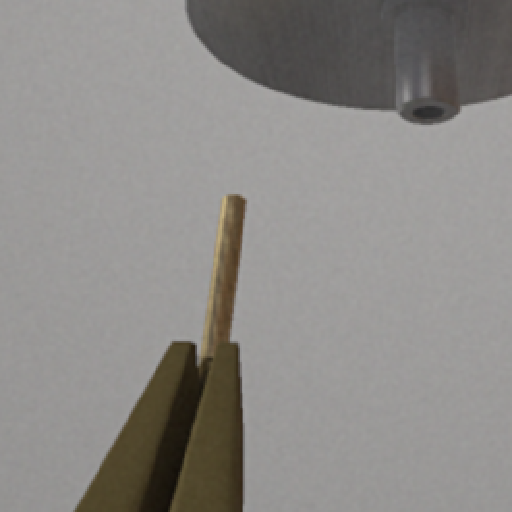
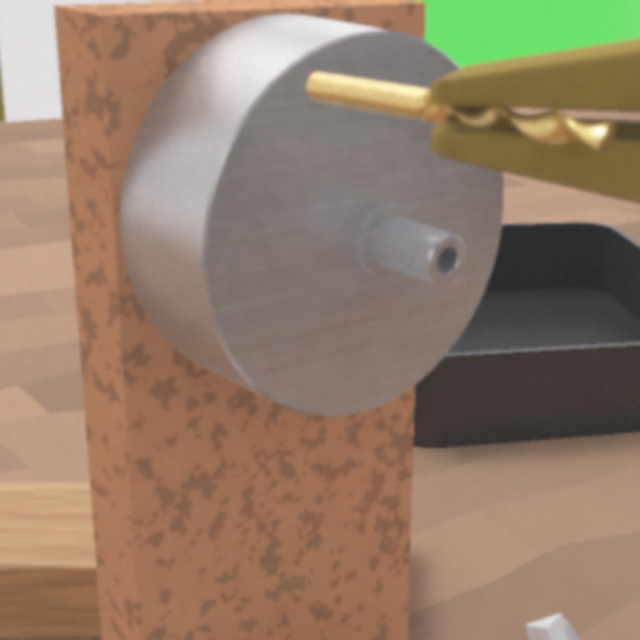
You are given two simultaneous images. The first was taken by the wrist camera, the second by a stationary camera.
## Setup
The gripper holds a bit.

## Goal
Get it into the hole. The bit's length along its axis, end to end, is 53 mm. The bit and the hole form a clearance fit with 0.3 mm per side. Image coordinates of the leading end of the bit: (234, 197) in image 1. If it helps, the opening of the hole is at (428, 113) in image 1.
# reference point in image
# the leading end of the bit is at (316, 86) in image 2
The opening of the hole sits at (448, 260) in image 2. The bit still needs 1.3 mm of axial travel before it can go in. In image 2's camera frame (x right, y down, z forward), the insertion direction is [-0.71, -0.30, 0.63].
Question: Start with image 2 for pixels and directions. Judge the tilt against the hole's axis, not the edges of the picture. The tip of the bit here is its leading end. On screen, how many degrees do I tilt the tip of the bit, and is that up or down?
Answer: 2°, up

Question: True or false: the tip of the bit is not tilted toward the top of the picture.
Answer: True

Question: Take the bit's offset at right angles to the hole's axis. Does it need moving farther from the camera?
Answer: Yes.

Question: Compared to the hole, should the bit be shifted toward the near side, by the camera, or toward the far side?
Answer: Toward the far side, 36.5 mm.

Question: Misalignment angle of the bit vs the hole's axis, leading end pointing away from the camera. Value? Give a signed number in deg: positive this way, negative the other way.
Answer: 0
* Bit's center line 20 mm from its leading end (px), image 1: (216, 334)
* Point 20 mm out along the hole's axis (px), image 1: (436, 268)
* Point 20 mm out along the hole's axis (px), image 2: (537, 290)
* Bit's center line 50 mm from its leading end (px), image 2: (590, 132)
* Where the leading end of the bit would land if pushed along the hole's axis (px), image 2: (310, 85)
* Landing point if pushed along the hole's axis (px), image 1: (235, 189)

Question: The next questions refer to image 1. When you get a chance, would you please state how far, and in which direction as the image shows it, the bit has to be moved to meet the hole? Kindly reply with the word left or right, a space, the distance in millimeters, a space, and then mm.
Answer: right 27.8 mm
